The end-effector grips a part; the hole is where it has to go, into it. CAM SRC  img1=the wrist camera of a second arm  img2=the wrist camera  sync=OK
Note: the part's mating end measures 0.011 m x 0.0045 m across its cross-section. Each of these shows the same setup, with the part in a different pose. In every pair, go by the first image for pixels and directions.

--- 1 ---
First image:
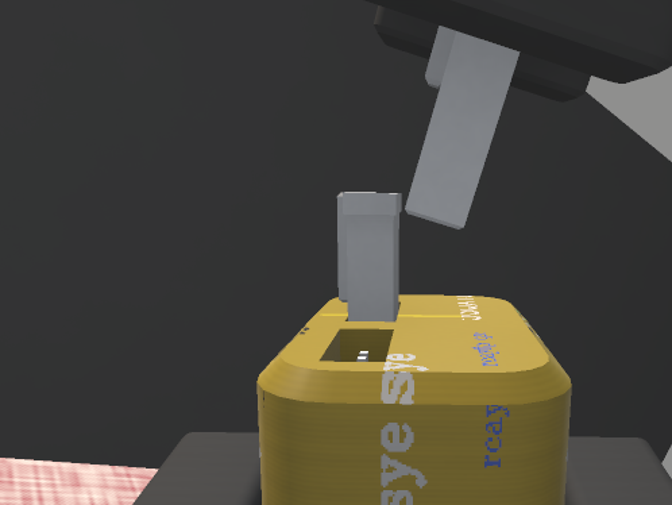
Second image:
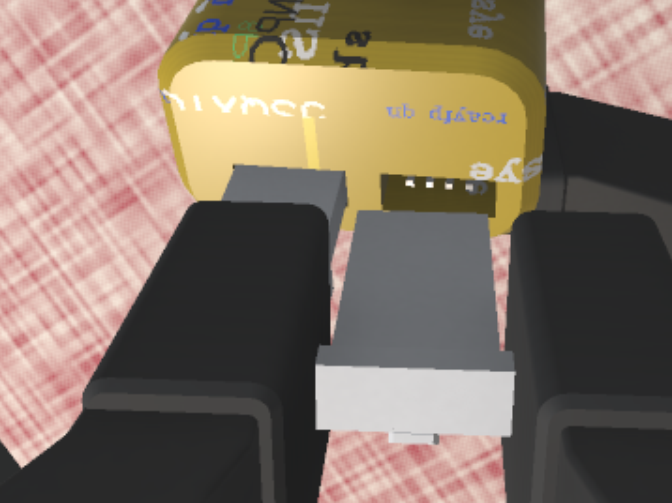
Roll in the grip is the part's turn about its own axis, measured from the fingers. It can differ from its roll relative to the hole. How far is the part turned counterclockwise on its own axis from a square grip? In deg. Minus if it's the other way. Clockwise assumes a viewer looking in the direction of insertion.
0.0
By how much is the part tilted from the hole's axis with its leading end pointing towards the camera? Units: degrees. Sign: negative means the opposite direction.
-5.9
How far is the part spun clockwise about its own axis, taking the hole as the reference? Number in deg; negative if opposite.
0.9
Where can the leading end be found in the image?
[434, 213]

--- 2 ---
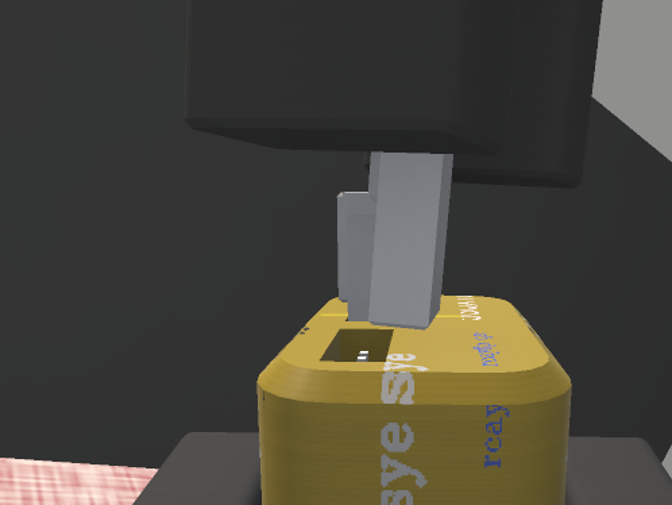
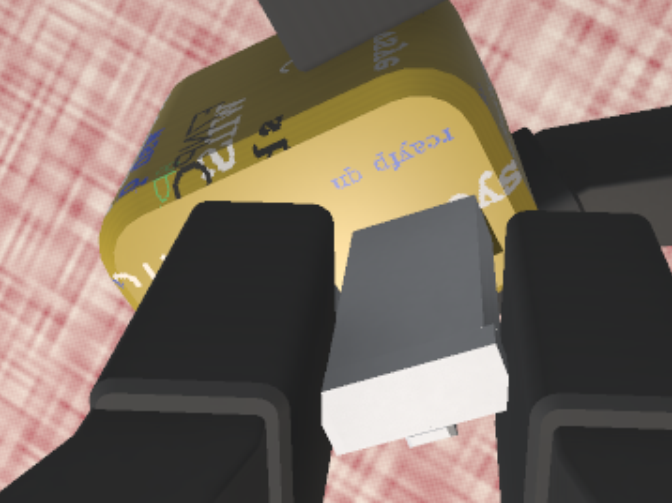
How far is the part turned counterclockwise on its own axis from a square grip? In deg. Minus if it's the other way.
20.8
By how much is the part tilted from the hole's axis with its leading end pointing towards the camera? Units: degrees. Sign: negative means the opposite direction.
3.2
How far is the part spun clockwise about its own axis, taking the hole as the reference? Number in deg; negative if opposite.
5.5
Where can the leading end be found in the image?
[407, 318]

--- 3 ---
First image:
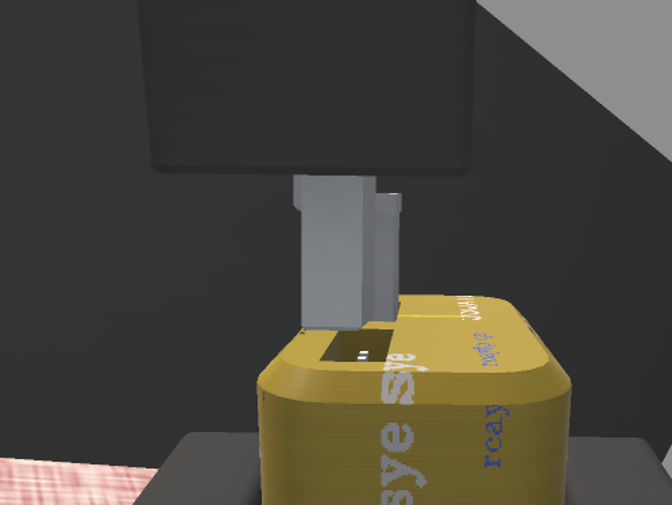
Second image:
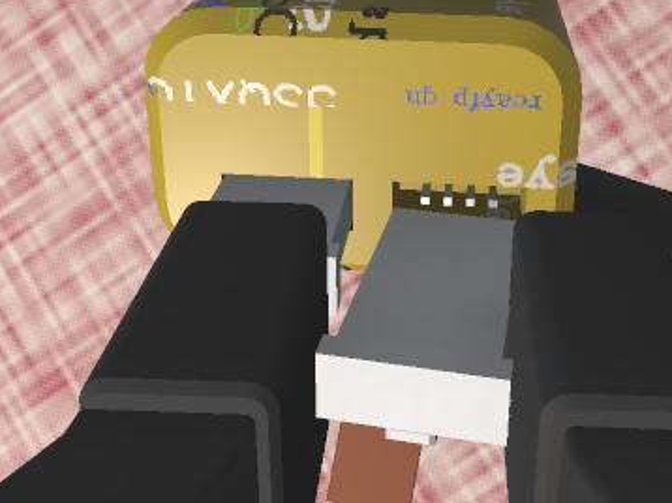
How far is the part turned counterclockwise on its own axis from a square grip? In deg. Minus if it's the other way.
0.0
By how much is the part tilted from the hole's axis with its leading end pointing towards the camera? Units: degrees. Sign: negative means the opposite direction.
6.9
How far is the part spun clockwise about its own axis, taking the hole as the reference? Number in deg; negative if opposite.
0.0
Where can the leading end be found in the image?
[341, 324]

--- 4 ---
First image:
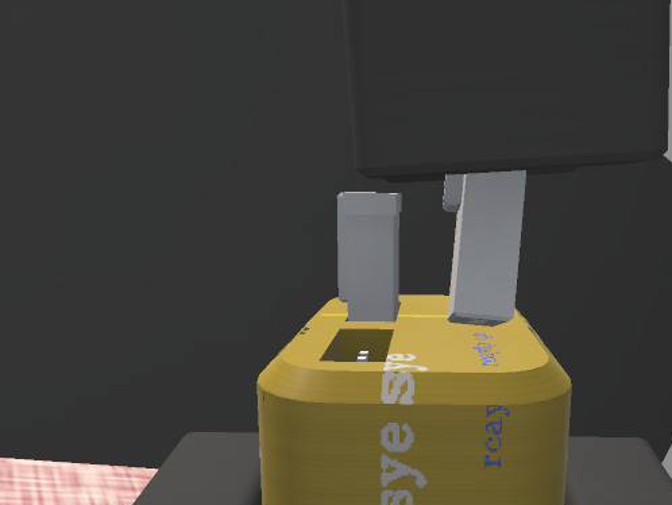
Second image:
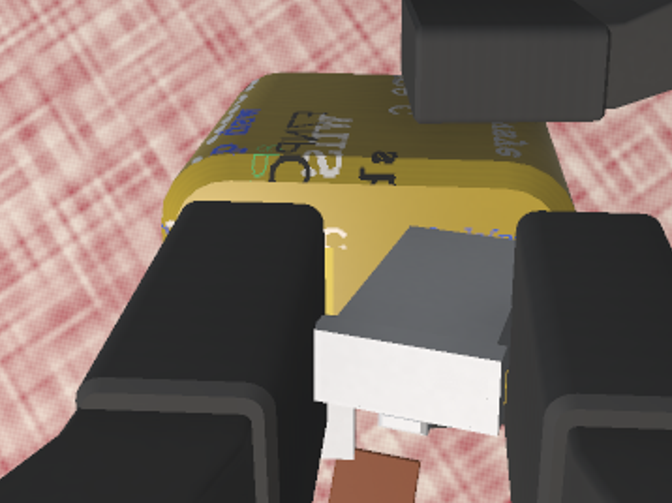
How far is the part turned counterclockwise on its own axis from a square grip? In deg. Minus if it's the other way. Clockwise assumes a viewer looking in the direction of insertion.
-0.6
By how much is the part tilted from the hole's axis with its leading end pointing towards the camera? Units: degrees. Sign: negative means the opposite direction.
14.3
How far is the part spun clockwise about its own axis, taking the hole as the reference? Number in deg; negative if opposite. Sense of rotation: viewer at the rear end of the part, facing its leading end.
0.0
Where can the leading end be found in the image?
[476, 322]

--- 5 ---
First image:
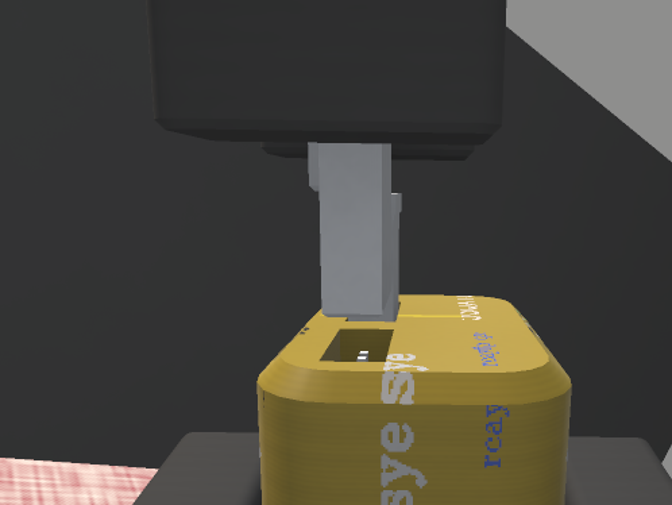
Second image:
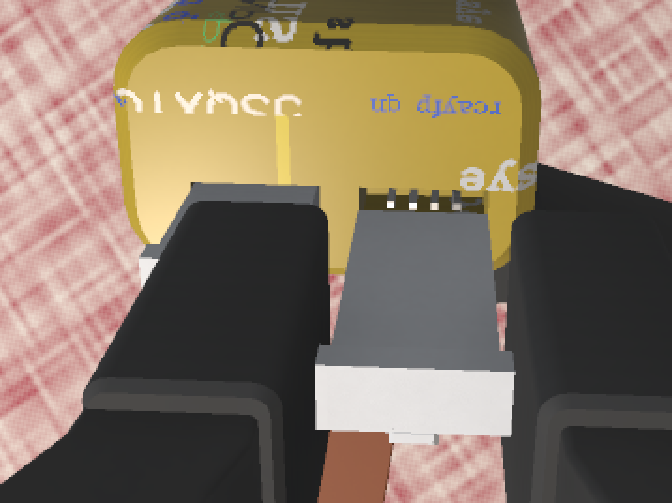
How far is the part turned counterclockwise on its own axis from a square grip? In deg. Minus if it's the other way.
0.0
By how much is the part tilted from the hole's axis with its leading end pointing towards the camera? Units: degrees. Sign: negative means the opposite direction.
0.0
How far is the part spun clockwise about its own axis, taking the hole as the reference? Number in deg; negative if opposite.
0.0
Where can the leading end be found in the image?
[360, 305]
